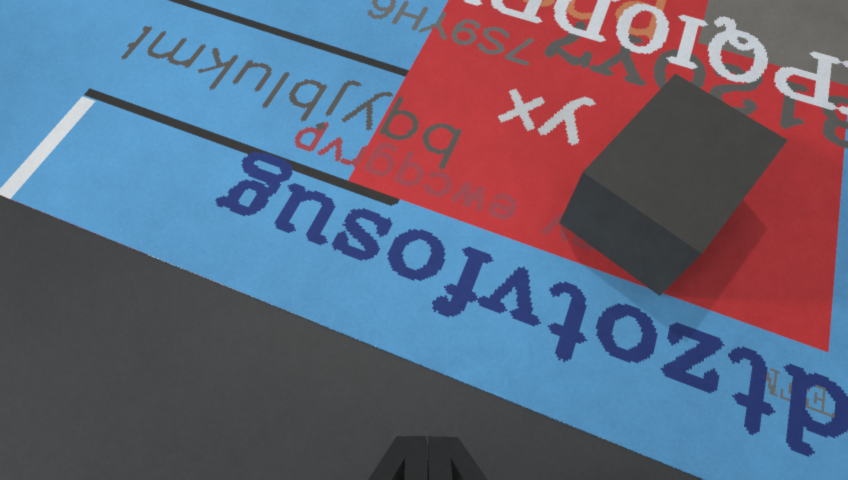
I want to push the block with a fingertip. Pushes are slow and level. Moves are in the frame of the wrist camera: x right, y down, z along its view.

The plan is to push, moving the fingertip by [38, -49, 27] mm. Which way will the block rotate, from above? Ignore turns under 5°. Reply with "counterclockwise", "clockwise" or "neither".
clockwise
